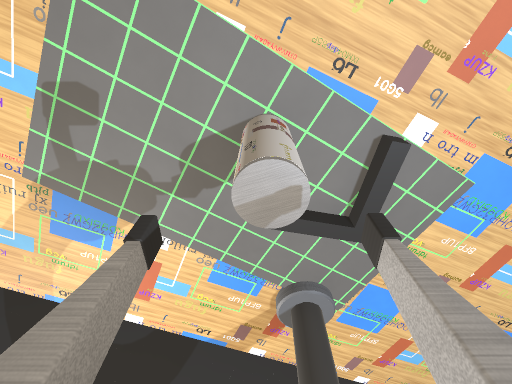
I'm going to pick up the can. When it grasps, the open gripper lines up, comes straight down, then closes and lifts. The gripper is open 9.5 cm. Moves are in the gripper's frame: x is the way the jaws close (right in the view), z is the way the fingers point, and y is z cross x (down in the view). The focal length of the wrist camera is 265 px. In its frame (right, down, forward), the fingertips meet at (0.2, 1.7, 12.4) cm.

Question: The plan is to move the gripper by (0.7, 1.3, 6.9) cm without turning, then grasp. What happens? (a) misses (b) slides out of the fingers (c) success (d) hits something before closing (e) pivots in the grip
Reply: c

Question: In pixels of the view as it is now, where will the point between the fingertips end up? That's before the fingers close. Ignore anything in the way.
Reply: (270, 186)

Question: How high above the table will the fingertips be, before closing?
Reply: 11.8 cm

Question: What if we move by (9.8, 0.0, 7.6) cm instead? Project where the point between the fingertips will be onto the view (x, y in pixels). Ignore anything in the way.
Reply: (397, 164)

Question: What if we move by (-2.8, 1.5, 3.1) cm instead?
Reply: (213, 218)
